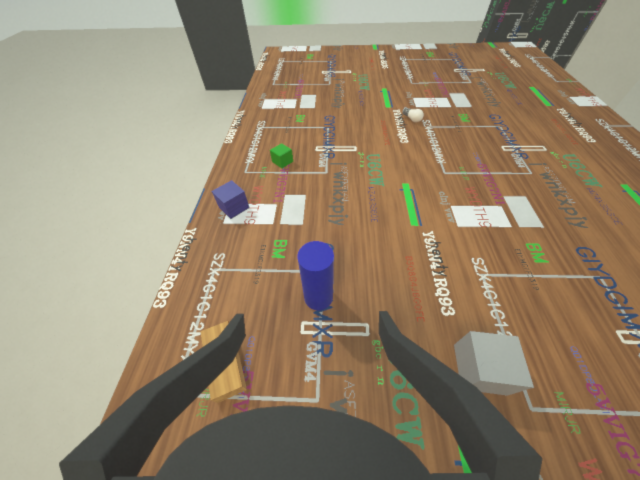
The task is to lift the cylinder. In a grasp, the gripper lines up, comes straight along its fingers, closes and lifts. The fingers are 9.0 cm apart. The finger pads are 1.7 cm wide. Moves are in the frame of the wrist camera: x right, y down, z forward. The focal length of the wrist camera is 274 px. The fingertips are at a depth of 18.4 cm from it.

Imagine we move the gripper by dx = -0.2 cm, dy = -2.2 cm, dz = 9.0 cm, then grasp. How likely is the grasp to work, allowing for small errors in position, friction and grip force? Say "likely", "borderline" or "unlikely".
likely

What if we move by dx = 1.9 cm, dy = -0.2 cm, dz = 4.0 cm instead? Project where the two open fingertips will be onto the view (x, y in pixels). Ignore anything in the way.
(281, 307) and (391, 305)

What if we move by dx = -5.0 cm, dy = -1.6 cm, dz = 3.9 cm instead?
(196, 290) and (306, 288)

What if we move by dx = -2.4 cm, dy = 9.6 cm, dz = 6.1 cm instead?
(236, 410) and (337, 409)

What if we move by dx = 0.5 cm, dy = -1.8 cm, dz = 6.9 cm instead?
(270, 283) and (367, 281)
